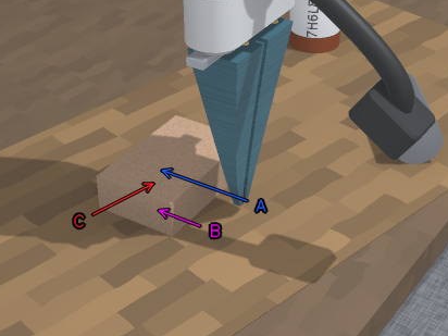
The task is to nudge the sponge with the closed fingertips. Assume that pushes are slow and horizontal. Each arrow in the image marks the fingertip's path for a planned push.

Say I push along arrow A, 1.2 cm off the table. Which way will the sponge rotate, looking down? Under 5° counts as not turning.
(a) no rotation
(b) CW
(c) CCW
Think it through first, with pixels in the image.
The push goes from [247, 200] to [162, 170].
In the image, it goes mostly left.
The center of mass is at [174, 172].
The push's line passes through the center of mass.
Pushing left, through the center of mass, slides it with almost no turn.
Answer: a
